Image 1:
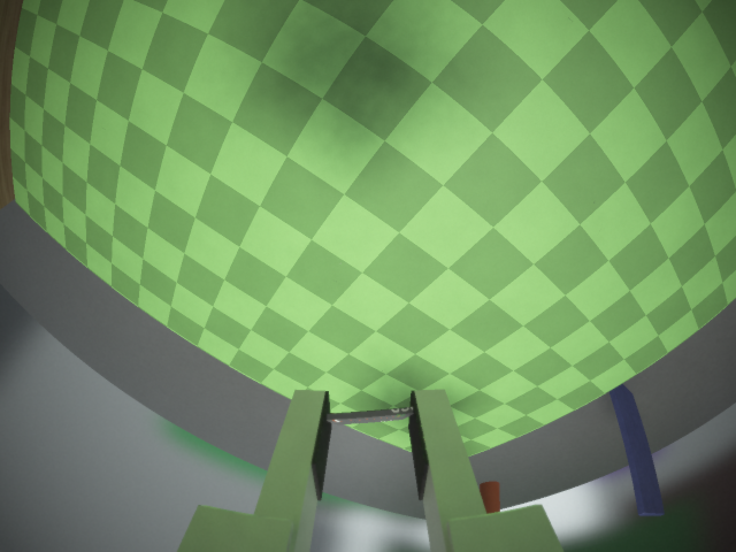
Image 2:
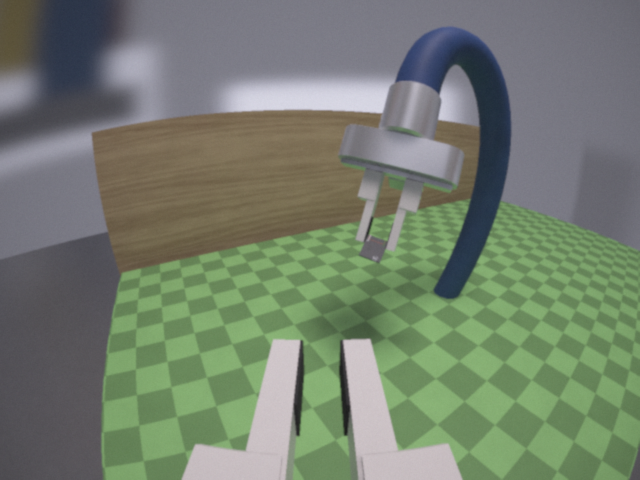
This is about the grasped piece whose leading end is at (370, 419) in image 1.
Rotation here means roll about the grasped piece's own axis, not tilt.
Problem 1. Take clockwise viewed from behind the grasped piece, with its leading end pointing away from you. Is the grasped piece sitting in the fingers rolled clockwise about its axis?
no

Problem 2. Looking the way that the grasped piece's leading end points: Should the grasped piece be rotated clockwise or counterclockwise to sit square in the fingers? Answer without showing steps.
clockwise

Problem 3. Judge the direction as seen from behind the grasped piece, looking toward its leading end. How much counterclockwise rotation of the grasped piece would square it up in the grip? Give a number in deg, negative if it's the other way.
-5

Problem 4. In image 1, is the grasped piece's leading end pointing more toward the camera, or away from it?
away

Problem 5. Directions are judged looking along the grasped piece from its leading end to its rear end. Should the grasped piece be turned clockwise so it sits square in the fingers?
no
